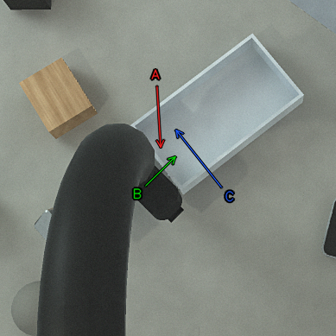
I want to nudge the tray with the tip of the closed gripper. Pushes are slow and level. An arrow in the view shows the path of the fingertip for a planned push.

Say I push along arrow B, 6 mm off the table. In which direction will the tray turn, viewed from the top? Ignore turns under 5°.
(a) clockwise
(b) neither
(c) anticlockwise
b
